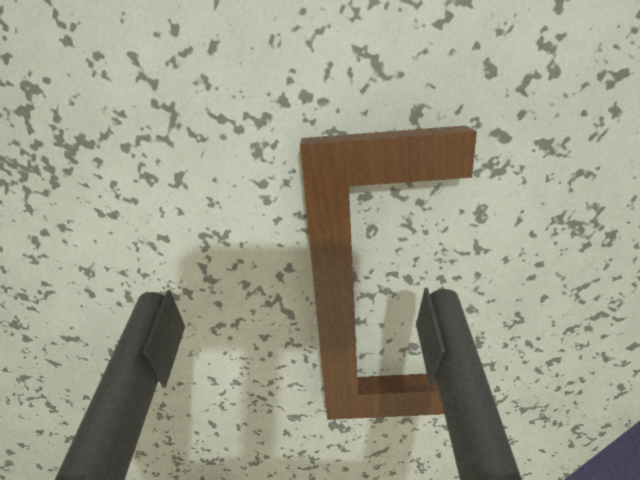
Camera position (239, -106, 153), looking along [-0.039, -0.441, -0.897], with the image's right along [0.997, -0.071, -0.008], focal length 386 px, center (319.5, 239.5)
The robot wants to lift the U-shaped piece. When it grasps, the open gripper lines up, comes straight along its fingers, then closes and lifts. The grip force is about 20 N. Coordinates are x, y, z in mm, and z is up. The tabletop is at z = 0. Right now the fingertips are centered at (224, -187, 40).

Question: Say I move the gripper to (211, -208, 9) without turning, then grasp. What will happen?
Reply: It's held firmly, and lifts cleanly.
